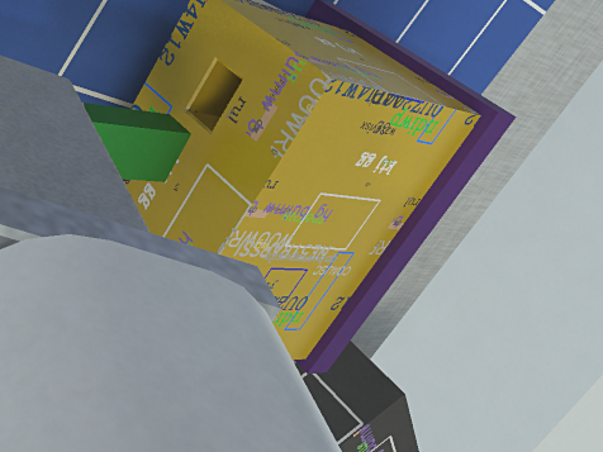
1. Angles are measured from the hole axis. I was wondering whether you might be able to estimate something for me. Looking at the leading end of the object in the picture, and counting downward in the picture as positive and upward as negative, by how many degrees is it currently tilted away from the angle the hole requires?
-2°
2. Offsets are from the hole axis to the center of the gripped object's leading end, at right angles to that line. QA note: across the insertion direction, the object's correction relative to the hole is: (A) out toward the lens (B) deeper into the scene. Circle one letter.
A
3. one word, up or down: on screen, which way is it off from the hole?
down
